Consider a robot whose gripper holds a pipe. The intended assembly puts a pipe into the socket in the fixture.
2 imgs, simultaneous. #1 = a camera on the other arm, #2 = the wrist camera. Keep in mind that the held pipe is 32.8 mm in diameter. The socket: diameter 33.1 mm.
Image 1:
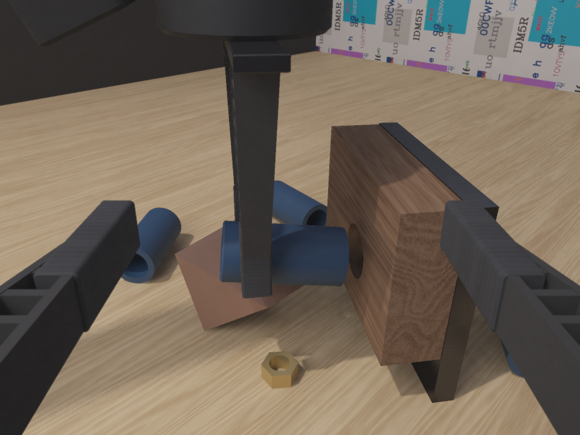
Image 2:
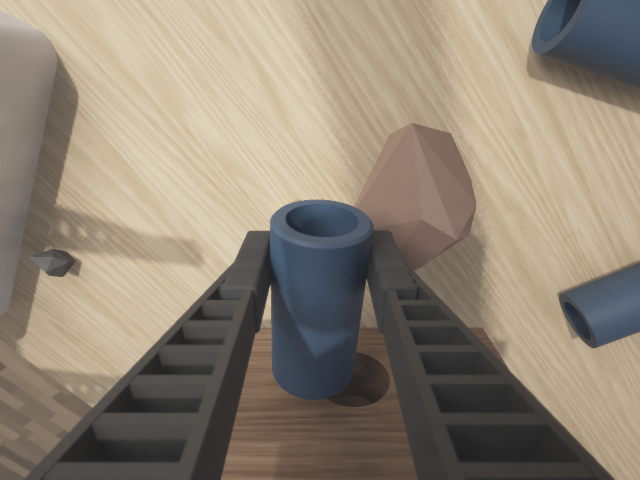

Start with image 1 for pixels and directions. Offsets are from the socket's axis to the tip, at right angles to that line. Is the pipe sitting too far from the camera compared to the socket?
No

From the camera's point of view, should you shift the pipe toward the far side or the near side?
The far side

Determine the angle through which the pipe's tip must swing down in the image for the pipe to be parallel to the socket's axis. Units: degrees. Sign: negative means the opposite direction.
-7

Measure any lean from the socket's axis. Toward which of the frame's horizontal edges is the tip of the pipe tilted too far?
Toward the bottom edge

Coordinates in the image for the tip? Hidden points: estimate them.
[340, 256]

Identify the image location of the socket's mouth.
[354, 250]

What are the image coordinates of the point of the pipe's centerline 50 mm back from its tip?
[250, 252]

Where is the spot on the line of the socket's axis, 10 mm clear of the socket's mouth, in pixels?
[338, 252]

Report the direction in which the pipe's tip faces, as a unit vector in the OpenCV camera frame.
[0.99, 0.06, 0.15]

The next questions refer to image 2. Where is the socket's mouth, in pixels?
[351, 376]

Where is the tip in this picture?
[312, 365]

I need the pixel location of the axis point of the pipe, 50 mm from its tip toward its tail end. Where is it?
[319, 260]

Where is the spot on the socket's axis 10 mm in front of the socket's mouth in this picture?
[352, 358]

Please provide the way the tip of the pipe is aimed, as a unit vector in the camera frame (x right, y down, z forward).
[-0.05, 0.86, 0.50]

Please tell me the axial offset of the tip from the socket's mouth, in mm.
13 mm

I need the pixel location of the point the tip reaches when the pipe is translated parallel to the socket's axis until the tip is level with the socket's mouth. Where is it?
[313, 390]

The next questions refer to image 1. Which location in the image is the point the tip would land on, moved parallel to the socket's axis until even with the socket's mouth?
[364, 254]

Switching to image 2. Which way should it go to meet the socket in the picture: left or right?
Right

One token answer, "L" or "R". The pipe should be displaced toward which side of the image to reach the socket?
R

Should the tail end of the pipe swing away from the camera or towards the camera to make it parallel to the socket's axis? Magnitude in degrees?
away, 6°

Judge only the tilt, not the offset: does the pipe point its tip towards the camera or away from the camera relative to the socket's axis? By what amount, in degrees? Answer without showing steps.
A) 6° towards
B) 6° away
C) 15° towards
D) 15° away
B
